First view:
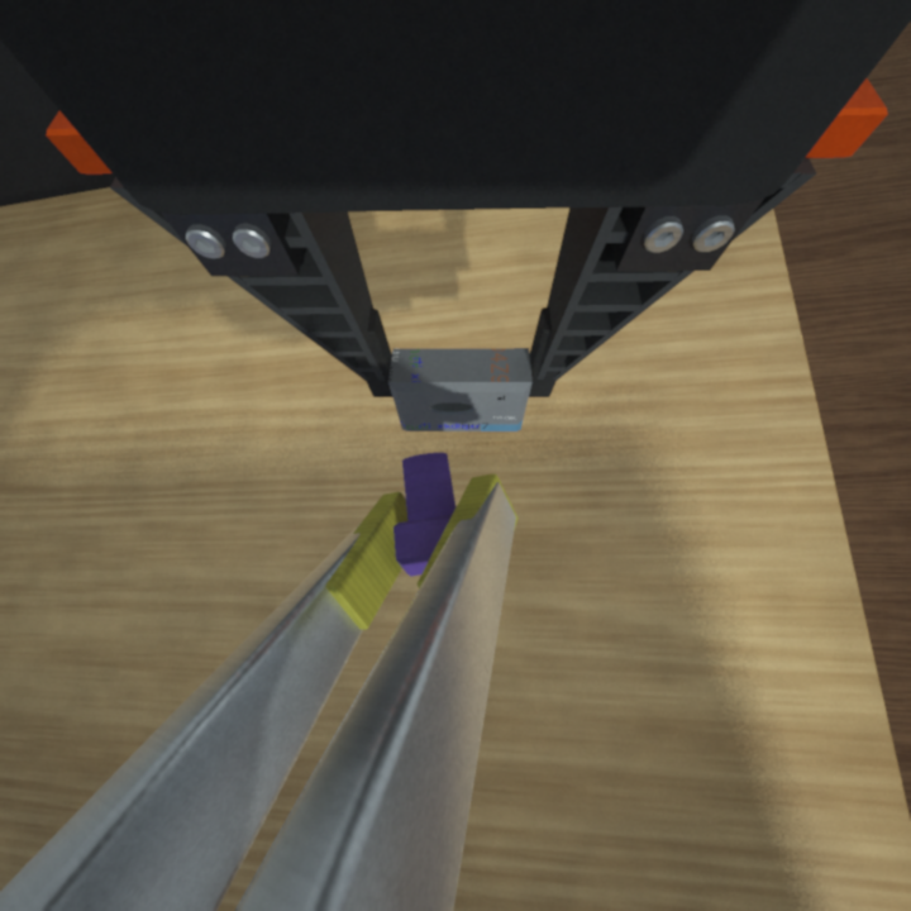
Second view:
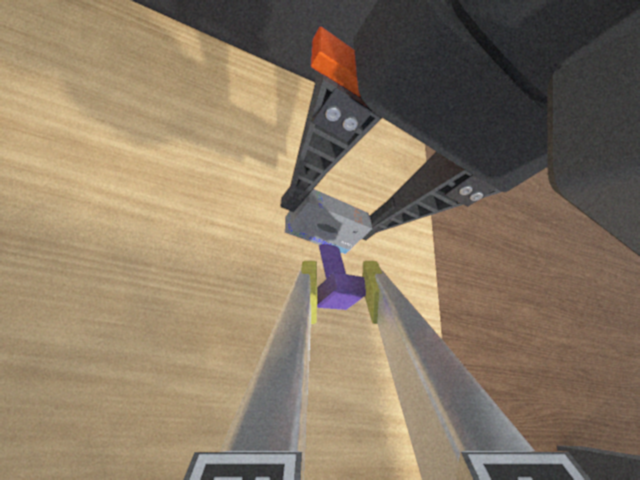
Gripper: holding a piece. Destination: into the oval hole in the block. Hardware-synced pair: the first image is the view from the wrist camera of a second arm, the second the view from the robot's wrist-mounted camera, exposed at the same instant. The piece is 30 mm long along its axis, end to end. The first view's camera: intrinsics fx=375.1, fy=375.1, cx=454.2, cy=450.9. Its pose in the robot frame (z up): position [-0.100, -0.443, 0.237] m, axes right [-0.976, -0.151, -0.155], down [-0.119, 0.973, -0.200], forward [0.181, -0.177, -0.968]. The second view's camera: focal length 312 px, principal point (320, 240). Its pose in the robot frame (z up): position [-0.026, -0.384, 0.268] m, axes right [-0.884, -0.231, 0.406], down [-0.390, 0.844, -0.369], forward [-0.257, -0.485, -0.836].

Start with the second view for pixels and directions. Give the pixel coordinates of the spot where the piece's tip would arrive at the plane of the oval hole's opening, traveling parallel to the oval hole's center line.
(326, 214)
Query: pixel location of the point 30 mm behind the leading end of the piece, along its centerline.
(342, 301)
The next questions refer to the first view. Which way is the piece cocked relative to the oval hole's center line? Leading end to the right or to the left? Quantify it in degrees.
Left, 10°
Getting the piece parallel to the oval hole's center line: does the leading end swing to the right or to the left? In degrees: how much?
Right, 10°
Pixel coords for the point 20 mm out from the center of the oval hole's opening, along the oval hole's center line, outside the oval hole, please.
(450, 462)
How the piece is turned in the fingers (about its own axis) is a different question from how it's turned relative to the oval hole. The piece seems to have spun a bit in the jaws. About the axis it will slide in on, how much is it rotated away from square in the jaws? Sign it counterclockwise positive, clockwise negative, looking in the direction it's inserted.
-32°
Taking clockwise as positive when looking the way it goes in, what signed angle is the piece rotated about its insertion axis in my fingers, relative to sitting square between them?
32°
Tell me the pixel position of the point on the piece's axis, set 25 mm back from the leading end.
(436, 545)
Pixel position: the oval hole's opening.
(451, 408)
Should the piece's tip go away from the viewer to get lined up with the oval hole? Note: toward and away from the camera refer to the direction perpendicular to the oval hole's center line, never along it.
Yes
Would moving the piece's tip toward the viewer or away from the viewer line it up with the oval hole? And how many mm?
Away, 9.0 mm
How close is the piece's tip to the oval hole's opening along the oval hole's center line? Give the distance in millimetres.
23.3 mm
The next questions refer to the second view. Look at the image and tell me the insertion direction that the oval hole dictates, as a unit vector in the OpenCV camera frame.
[-0.05, -0.76, 0.65]
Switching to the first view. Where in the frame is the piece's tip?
(424, 457)
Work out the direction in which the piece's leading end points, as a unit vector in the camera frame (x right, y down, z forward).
[-0.15, -0.88, 0.46]
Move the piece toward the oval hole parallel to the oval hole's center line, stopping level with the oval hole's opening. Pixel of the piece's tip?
(429, 390)
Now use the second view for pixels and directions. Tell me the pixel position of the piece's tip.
(329, 247)
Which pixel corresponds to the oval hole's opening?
(327, 229)
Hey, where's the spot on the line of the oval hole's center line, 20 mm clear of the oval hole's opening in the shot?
(329, 256)
